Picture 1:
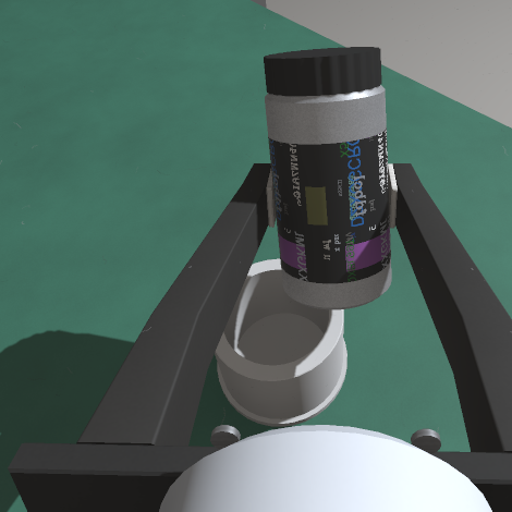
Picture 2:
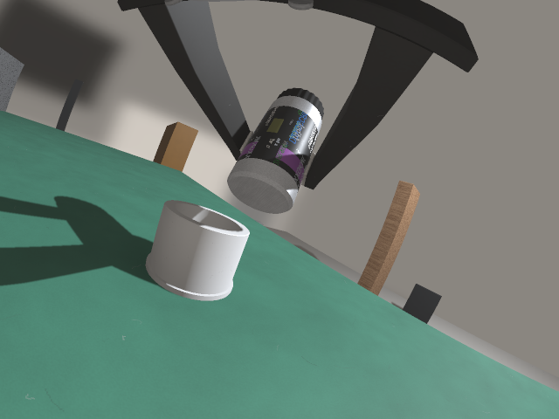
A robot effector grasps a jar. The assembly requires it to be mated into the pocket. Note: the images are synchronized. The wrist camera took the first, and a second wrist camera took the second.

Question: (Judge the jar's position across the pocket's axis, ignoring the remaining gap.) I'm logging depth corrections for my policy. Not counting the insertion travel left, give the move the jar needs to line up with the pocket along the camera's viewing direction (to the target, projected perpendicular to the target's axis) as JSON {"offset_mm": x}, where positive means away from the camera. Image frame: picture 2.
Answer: {"offset_mm": 8.1}

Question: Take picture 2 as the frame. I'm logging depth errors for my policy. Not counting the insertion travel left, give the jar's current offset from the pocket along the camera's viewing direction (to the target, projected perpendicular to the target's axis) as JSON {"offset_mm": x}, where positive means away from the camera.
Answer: {"offset_mm": -8.1}

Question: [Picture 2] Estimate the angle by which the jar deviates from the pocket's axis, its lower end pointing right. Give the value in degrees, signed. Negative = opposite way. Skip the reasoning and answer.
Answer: -5

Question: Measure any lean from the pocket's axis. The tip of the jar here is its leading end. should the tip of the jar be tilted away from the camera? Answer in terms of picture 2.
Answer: yes

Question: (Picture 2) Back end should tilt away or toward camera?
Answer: toward
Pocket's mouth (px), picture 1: [275, 314]
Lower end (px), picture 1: [337, 284]
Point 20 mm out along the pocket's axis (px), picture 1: [271, 288]
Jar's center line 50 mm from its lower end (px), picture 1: [329, 161]
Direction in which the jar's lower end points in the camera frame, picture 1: [0.07, 0.96, 0.28]
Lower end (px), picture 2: [257, 196]
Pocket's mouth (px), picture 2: [207, 216]
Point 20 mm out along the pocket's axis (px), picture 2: [218, 186]
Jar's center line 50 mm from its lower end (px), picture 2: [284, 139]
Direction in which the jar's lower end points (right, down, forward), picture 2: [-0.33, 0.84, -0.43]
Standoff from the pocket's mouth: 23.3 mm
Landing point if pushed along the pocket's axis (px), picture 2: [244, 232]
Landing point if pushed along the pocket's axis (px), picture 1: [337, 314]

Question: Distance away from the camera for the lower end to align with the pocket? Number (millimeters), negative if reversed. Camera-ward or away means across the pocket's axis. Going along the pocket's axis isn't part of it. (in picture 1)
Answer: 2.8

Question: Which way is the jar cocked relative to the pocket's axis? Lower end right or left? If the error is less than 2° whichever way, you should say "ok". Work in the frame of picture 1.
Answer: ok
